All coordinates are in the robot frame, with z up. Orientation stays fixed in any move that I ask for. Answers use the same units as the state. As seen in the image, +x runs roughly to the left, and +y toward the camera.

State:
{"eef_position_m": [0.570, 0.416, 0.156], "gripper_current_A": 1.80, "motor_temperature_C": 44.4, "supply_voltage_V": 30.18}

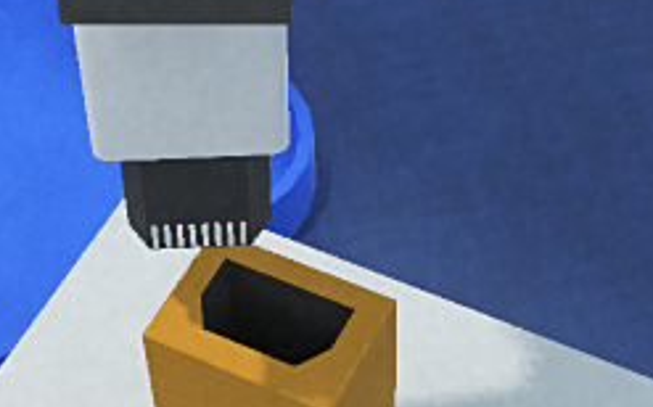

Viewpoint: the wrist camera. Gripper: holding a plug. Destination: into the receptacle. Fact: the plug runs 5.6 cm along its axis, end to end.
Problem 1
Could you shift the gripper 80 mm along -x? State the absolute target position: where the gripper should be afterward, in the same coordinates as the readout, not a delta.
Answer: [0.490, 0.416, 0.156]
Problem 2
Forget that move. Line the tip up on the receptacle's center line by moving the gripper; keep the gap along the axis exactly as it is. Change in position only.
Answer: [-0.007, 0.005, 0.000]
